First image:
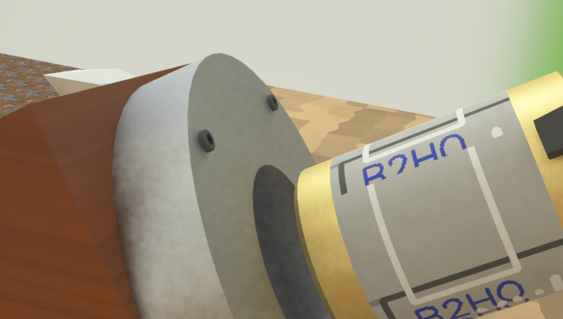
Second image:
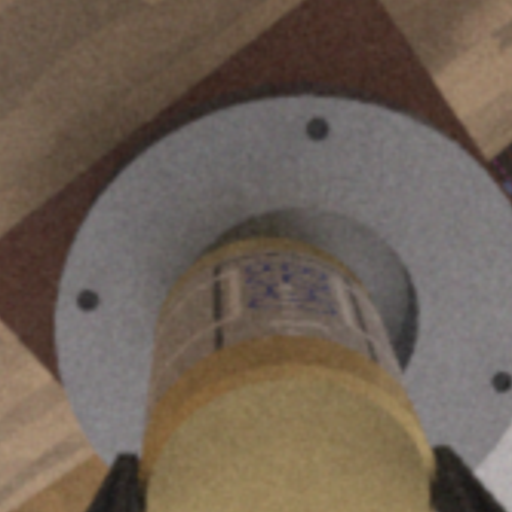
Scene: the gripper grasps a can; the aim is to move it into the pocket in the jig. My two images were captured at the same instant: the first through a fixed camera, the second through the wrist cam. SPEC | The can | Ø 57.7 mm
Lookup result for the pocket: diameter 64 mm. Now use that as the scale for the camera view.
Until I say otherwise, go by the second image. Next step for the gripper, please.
Shift the can 8.3 mm right. Then slide it straight in.
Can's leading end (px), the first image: (332, 259)
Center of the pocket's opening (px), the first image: (303, 265)
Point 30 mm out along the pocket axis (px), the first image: (397, 231)
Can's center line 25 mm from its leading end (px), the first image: (409, 232)
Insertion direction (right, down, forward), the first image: [-0.89, 0.36, 0.27]
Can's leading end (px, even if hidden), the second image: (267, 342)
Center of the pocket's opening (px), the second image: (297, 326)
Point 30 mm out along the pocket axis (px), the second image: (306, 372)
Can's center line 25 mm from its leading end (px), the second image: (272, 383)
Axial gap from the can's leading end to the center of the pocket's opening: 6.9 mm
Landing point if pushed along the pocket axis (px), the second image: (266, 332)
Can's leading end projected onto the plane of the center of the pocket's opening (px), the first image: (312, 267)
